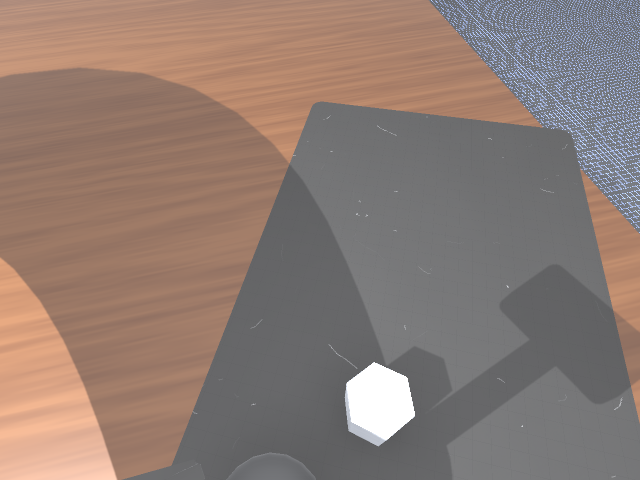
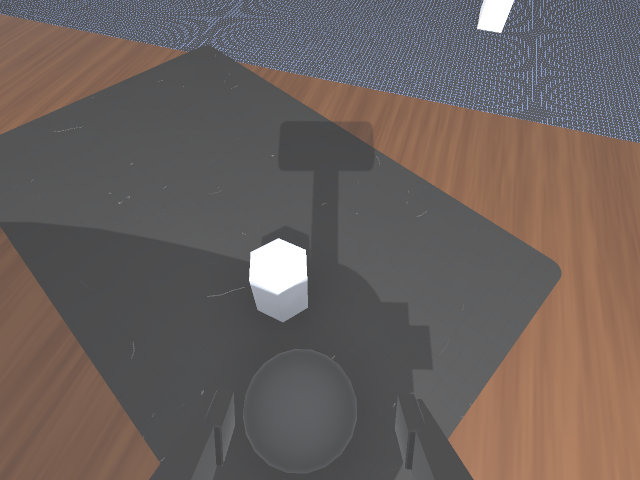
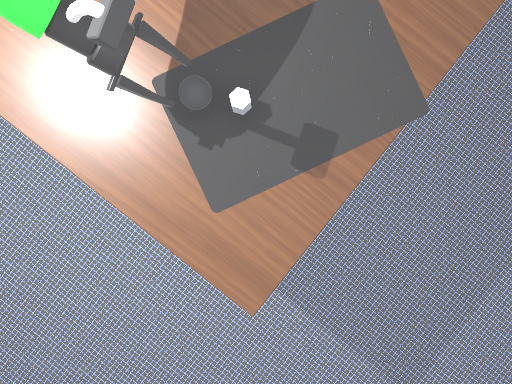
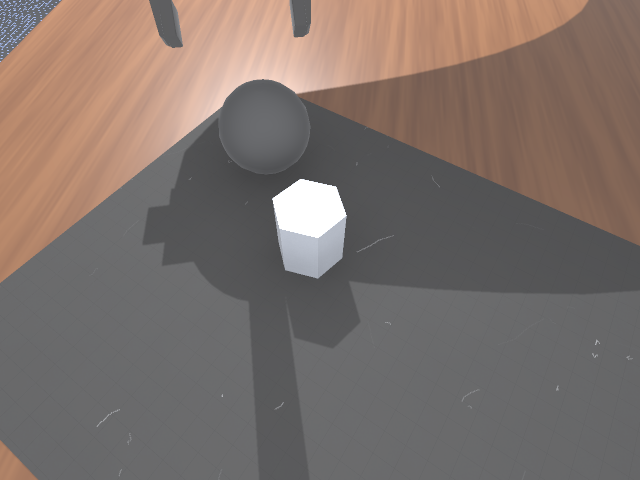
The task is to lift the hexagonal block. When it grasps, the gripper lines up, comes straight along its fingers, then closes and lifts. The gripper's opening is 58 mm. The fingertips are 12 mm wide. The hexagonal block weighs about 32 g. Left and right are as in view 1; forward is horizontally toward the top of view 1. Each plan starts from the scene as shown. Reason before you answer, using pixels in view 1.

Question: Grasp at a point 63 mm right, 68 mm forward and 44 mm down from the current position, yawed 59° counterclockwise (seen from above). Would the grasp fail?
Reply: Open fingertips: (328, 389) and (437, 390)
Their height above the table: 34 mm
Way in: clear.
The fingers overlap it by 15 mm from their tips.
Width at the pads: 33 mm
Once gripped, the pads press on it head-on.
Weight: about 32 g
Center of mass: (376, 405)
The pads can hold that.
Answer: No

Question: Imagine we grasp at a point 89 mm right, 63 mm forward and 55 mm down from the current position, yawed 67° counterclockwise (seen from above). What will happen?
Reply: Open fingertips: (375, 409) and (478, 395)
Their height above the table: 24 mm
Way in: a finger hits the hexagonal block at (383, 437).
Answer: A finger hits the hexagonal block on the way in.

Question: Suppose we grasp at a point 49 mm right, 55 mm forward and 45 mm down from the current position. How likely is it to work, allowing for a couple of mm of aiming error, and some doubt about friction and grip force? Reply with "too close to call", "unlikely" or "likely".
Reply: Open fingertips: (328, 366) and (390, 473)
Their height above the table: 34 mm
Way in: clear.
The fingers overlap it by 7 mm from their tips.
They meet a corner or a slope.
That's too steep for friction to hold.
Answer: unlikely
